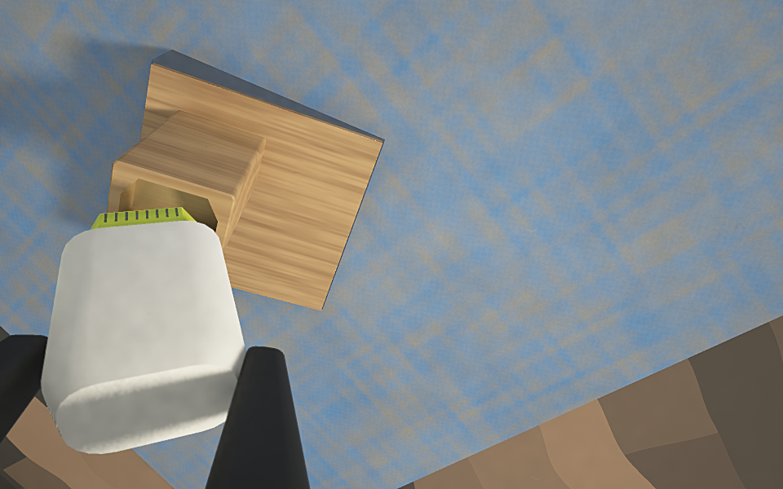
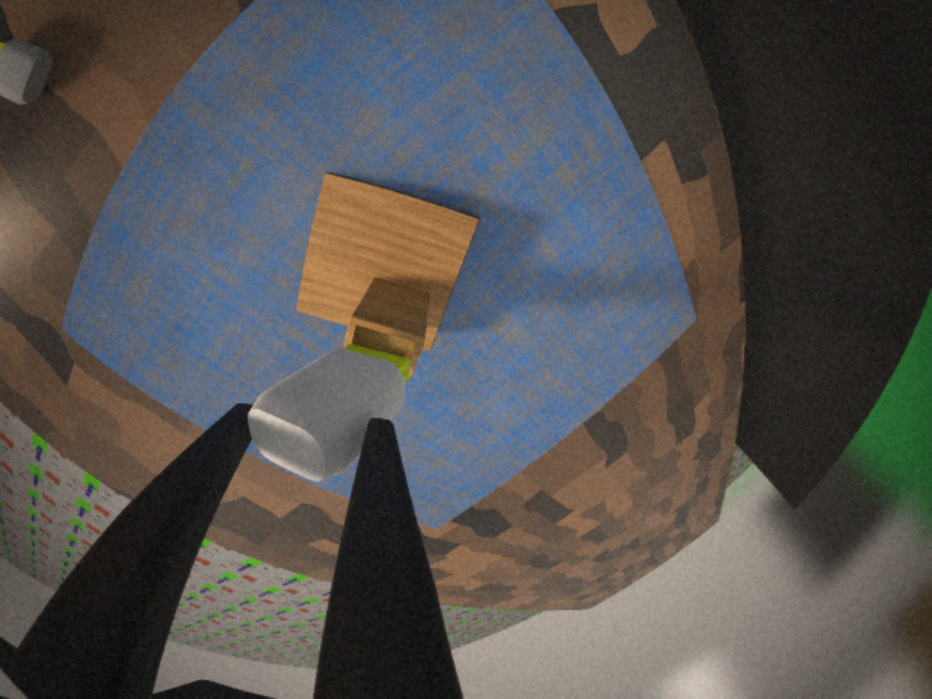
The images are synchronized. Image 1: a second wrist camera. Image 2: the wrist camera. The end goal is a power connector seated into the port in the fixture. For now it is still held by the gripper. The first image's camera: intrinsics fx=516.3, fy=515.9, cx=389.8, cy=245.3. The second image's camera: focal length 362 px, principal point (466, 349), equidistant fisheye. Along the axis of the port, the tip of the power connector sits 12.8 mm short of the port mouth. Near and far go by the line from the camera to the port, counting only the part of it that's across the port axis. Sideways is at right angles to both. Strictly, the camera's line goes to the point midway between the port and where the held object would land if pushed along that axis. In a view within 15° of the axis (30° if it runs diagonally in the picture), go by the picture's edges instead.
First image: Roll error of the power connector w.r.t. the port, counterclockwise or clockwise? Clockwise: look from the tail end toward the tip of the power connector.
Counterclockwise
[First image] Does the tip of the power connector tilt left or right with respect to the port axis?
Left
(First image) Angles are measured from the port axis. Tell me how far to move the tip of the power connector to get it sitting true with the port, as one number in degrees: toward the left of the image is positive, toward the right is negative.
-20°
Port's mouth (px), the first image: (169, 212)
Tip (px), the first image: (146, 234)
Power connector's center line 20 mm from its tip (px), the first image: (148, 290)
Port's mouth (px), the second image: (381, 349)
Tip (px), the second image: (378, 368)
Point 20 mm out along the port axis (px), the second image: (372, 378)
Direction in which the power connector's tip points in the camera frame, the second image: [0.29, -0.34, 0.90]
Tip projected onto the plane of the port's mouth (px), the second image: (384, 350)
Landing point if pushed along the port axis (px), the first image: (165, 210)
